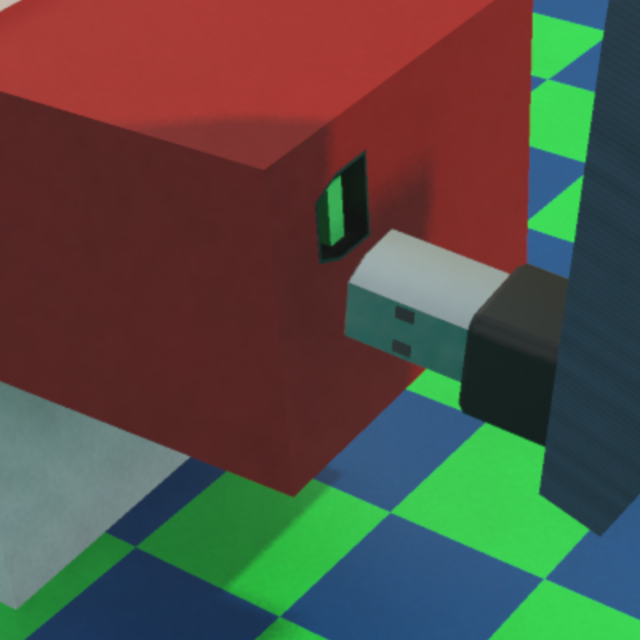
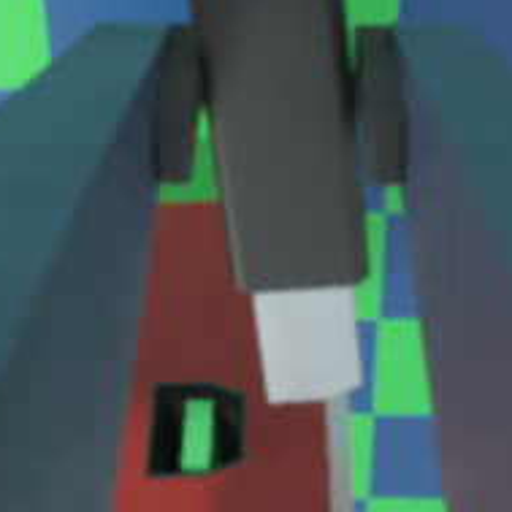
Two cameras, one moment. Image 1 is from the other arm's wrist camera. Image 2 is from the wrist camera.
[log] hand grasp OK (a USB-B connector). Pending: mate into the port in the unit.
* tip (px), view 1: [365, 286]
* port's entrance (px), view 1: [342, 213]
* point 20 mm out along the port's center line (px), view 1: [532, 270]
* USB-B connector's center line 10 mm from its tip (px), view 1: [468, 327]
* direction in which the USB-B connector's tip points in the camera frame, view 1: [-0.87, -0.39, 0.30]
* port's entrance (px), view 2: [196, 428]
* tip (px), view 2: [315, 362]
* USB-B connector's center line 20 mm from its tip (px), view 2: [290, 162]
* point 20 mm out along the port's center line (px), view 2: [176, 267]
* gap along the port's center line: 9 mm
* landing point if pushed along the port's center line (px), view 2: [318, 434]
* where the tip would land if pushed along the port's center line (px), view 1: [276, 257]
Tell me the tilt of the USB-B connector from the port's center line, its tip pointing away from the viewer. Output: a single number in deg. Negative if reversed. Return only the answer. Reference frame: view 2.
-7
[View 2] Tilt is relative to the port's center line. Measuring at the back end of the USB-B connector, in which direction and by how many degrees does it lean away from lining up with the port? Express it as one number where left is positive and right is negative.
+3°
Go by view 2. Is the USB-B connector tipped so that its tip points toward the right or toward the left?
Its tip points toward the right.
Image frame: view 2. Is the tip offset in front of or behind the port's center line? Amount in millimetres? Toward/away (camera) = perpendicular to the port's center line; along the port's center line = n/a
2 mm in front
